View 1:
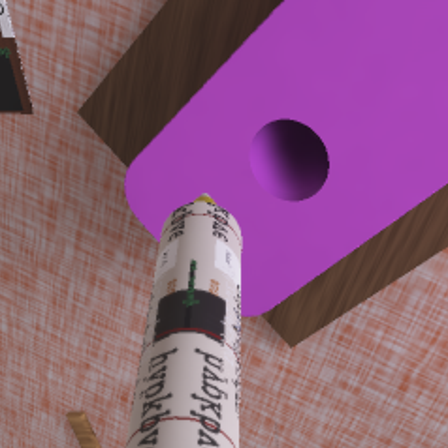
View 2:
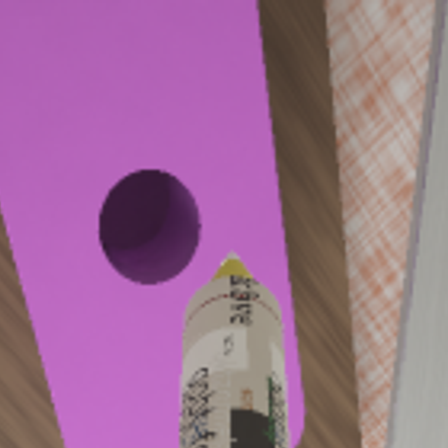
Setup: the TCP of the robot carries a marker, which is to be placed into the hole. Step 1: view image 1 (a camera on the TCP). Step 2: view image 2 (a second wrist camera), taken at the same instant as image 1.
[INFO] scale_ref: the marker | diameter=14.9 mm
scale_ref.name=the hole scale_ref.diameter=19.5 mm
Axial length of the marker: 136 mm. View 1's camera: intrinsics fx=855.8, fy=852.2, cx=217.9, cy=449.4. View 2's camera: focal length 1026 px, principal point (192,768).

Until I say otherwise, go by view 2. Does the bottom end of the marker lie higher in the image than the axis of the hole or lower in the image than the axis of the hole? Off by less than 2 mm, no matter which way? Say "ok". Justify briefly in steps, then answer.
Leading end at (232,256), hole at (150,228)
Gap along the axis ≈ 34.8 mm
Pushed straight in, it lands at (192,219)
Its miss has a component of 7.9 px toward the top of the picture
Scale that way ≈ 5.94 px/mm
Offset = 7.9 / 5.94 = 1.3 mm
Answer: ok

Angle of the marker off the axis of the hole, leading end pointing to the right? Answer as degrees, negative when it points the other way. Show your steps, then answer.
Leading end at (232,256)
30 mm back along its center line: (233,366)
If it were straight, that would be at (278,299)
The difference has a component of 39.3 px to the left
At about 6.88 px/mm, that's 39.3 / 6.88 = 5.7 mm
Its tail end leans asin(5.7 / 30) = 11° that way, so its leading end points to the right
Answer: 11

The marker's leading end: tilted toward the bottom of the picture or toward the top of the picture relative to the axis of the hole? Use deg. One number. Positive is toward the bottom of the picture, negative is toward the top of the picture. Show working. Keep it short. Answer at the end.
Leading end at (232,256)
30 mm back along its center line: (233,366)
If it were straight, that would be at (278,299)
The difference has a component of 69.4 px toward the bottom of the picture
At about 7.43 px/mm, that's 69.4 / 7.43 = 9.3 mm
Its tail end leans asin(9.3 / 30) = 18° that way, so its leading end points toward the top of the picture
Answer: -18
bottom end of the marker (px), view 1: (205,196)
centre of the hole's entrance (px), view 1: (288,161)
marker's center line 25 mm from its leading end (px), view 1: (199,255)
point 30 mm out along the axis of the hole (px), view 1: (240,217)
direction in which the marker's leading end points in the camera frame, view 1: [0.03, -0.65, 0.76]
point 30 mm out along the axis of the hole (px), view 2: (177,261)
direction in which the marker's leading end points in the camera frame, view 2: [0.02, -0.82, 0.57]
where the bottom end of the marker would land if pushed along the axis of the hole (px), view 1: (265,133)
